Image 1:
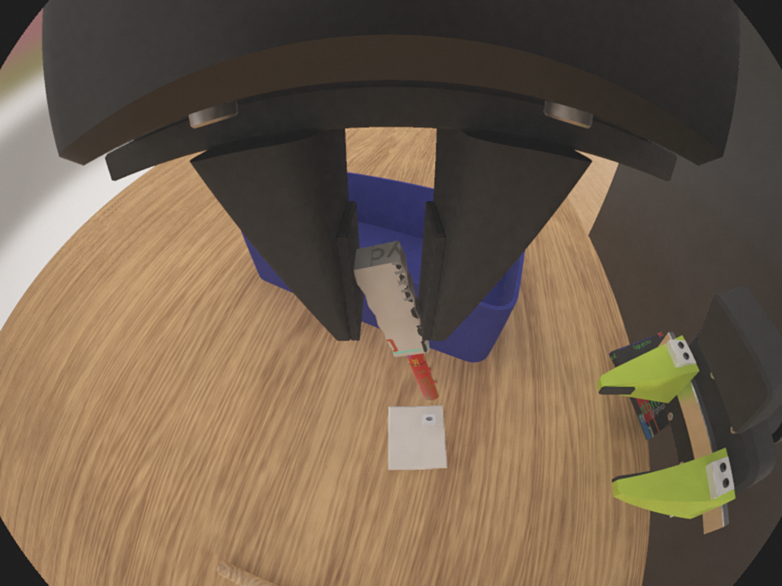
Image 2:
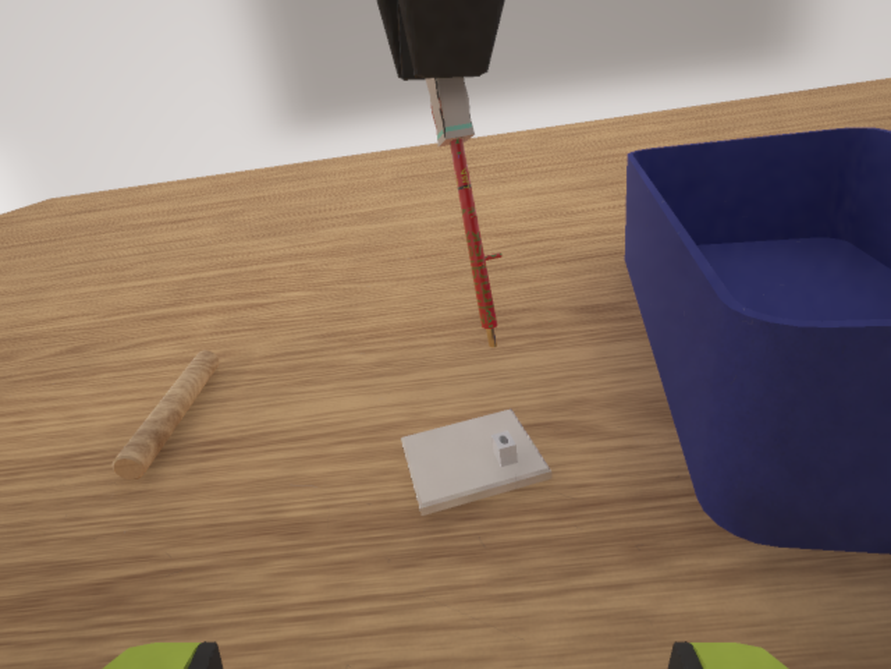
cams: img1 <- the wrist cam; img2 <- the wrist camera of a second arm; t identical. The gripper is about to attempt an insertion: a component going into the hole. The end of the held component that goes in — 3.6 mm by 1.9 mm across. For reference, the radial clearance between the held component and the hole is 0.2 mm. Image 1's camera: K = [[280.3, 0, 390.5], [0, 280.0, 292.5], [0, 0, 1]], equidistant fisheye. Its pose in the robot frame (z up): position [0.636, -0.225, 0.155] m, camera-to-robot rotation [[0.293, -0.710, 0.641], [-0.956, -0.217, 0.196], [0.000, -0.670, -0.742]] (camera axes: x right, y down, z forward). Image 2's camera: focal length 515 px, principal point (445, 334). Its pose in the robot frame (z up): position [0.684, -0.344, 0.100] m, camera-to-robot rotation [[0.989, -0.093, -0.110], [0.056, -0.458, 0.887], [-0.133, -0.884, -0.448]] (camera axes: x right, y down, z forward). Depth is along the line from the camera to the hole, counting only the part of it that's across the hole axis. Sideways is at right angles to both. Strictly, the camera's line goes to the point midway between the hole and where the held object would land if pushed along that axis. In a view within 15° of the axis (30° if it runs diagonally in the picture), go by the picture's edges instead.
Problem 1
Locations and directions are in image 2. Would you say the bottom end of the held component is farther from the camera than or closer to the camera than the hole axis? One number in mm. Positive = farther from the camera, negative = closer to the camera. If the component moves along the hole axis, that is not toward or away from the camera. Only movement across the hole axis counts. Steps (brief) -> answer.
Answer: Image 2: bottom at (493, 346), hole at (503, 439)
Image 1: bottom at (432, 400), hole at (429, 418)
Let g be the gap along the axis, d the offset away from image 2's camera, and s the offset to the right in image 2
s ≈ -0.2 mm
In image 2 it looks 23.0 mm out along the axis: 0.78 g + 0.63 d = 23.0
In image 1 it looks -1.9 mm across the axis (right is positive): -0.99 d - 0.17 s = -1.9
Solving: g = 27.9 mm, d = 2.0 mm
Answer: 2.0
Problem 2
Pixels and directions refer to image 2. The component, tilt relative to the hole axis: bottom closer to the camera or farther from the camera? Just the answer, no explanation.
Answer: Closer
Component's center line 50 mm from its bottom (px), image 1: (410, 343)
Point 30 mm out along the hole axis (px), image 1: (437, 399)
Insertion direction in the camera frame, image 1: [0.00, 0.67, 0.74]
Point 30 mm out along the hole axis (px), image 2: (493, 342)
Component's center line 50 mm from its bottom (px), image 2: (455, 137)
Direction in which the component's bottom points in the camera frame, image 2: [0.19, 0.96, 0.21]
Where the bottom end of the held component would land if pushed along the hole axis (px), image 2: (502, 435)
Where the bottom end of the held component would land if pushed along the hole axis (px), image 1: (425, 418)
